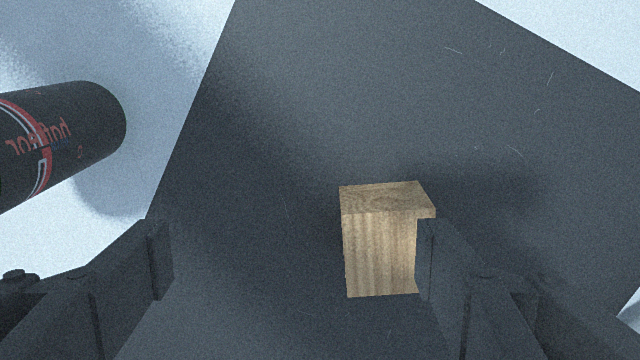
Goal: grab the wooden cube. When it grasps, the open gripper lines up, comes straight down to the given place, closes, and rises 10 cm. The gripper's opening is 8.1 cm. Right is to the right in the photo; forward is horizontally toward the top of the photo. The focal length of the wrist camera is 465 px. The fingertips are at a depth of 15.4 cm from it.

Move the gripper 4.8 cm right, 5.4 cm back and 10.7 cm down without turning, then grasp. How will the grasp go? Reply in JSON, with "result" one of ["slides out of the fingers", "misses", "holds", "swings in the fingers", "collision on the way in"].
{"result": "misses"}

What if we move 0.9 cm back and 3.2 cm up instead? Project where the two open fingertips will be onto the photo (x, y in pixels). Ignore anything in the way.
(137, 331) and (435, 331)

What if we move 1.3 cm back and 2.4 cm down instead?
(193, 254) and (402, 254)

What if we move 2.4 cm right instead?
(245, 249) and (489, 249)

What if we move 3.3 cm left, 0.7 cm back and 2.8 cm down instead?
(114, 235) and (318, 234)
